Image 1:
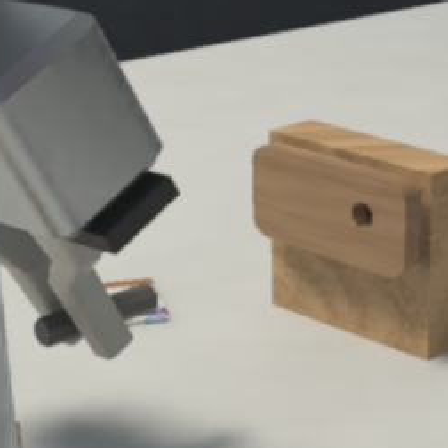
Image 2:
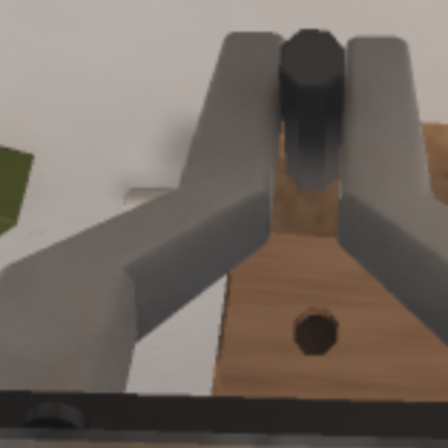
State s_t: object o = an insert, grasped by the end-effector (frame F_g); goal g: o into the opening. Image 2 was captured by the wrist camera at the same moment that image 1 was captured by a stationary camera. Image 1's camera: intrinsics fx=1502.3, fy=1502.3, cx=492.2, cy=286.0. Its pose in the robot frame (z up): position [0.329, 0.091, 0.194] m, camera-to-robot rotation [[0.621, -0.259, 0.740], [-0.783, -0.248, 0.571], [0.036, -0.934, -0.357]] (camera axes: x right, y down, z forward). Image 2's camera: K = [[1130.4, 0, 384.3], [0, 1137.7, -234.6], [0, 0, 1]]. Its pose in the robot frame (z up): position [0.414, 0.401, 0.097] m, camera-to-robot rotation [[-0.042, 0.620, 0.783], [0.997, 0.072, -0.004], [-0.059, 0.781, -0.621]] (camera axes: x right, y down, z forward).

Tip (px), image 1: (150, 296)
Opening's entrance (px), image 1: (362, 215)
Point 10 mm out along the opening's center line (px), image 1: (339, 222)
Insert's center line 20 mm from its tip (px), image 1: (89, 317)
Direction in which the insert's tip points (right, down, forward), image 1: [0.62, -0.26, 0.74]
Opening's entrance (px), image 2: (315, 331)
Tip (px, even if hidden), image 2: (314, 164)
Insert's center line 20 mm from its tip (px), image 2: (313, 108)
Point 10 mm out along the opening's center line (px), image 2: (315, 318)
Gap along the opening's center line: 83 mm
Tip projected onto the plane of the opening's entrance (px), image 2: (317, 312)
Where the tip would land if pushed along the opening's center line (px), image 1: (362, 226)
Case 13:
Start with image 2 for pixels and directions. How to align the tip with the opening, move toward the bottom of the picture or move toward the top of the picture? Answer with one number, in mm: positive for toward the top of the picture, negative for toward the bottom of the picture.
-3
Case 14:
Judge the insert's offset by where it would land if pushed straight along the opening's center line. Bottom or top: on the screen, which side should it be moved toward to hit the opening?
bottom
